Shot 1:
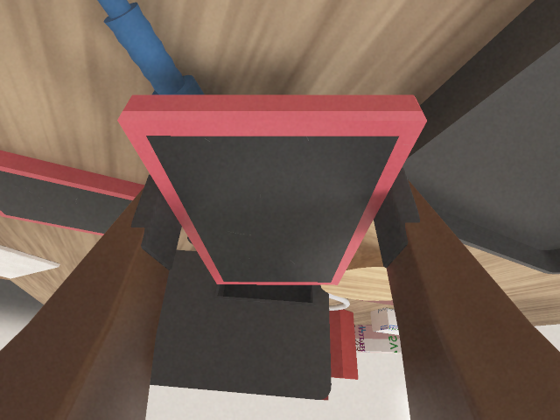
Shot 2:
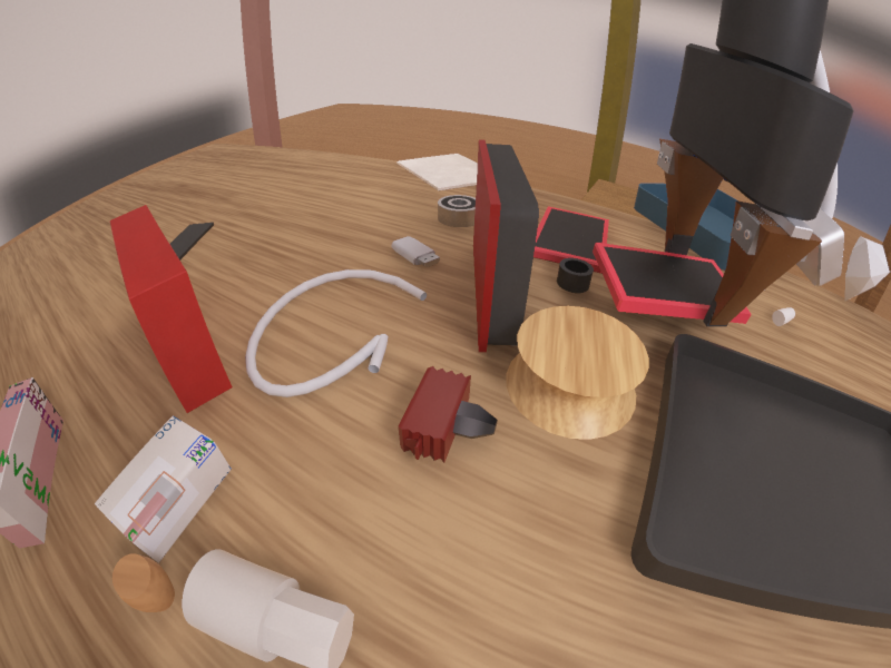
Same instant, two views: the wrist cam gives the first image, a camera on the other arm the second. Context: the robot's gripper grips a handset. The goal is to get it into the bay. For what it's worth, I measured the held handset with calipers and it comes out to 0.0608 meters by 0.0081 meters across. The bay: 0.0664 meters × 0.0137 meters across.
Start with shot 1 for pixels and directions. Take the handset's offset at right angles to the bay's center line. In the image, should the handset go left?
Yes

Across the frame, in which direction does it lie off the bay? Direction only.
right

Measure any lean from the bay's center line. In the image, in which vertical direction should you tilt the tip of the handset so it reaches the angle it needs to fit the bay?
Up

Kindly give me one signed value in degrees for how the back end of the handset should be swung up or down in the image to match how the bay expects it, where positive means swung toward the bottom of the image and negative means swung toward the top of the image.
+2°

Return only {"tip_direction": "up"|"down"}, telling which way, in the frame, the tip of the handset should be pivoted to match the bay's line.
{"tip_direction": "up"}

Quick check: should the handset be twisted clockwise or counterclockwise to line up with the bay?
clockwise

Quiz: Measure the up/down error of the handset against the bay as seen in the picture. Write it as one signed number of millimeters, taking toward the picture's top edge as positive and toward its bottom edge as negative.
-8.5 mm

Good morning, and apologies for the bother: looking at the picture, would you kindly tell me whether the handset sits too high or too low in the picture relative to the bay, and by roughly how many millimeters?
Too low, by 8.5 mm

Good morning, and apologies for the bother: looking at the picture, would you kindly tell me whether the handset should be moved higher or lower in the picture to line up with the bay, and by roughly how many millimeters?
Higher, by 8.5 mm
